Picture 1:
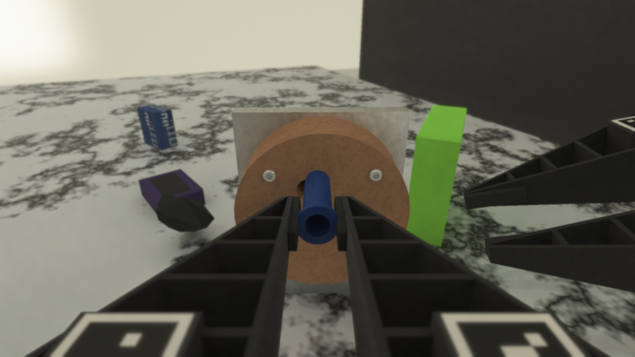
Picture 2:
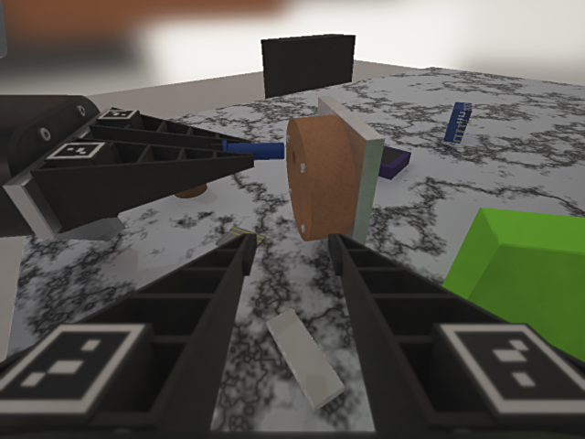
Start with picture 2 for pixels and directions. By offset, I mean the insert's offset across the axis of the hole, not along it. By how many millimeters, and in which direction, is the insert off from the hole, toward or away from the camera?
6.0 mm toward the camera
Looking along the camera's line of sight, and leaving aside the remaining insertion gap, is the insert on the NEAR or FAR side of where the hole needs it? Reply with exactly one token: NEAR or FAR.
NEAR
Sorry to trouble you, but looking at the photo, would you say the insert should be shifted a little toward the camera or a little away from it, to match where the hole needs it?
away
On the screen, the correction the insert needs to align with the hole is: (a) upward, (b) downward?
(b) downward
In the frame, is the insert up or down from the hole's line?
It's up from the line in the frame.
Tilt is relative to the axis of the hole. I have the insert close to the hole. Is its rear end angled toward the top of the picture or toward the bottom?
Top
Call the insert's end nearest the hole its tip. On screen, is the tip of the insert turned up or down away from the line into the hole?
down
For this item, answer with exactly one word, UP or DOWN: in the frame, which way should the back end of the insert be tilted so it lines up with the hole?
DOWN
